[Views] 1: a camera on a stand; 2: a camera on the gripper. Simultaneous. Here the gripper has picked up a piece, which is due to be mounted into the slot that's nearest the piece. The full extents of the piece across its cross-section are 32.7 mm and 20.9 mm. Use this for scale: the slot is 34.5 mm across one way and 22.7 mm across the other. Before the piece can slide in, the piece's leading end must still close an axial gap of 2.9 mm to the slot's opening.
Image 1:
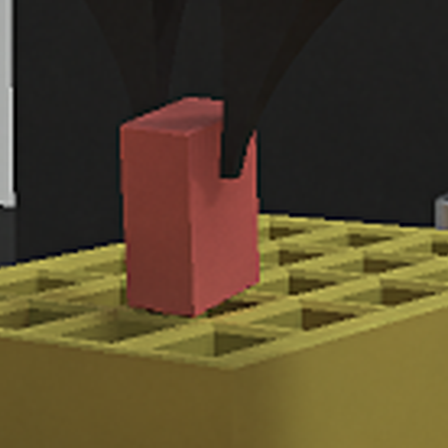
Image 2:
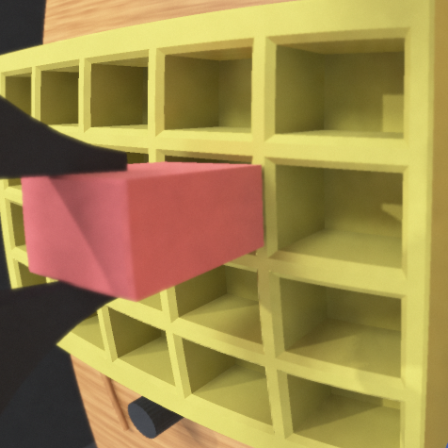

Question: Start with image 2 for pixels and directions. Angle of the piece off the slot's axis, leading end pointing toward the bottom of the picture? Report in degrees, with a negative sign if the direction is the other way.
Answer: 1.2
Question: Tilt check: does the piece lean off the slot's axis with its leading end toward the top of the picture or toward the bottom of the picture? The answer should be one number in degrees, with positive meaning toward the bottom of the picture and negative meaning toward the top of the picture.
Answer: 1.2
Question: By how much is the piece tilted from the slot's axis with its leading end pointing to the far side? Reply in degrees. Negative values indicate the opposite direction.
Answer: 8.9
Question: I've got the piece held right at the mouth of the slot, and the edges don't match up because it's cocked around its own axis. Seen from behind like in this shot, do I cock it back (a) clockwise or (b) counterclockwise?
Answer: a
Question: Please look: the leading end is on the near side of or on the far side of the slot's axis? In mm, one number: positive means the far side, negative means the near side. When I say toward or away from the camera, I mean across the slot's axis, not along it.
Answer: -6.5
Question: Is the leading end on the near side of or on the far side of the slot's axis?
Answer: Near side
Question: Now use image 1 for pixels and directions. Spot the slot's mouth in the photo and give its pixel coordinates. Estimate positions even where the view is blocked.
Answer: (206, 302)
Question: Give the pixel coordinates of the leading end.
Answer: (194, 295)
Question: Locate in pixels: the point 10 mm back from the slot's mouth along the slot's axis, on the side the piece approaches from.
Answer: (206, 266)
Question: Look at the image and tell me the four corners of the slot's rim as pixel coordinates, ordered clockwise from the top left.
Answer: (135, 307), (208, 289), (277, 297), (205, 316)
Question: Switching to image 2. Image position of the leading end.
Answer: (211, 202)
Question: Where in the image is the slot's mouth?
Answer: (201, 199)
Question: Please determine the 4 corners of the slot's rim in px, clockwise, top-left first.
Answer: (159, 155), (247, 163), (250, 247), (164, 229)
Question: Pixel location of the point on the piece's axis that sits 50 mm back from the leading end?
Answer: (68, 232)
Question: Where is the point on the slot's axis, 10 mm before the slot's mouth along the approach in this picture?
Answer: (176, 205)
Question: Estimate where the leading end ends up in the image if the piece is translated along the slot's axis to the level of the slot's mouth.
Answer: (218, 200)
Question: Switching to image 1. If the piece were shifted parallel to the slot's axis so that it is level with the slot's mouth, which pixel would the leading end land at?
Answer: (194, 306)
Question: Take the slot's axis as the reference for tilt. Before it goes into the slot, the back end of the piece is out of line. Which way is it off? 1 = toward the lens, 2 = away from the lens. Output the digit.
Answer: 1
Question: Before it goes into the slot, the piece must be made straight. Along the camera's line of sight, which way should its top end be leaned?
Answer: Away from the camera
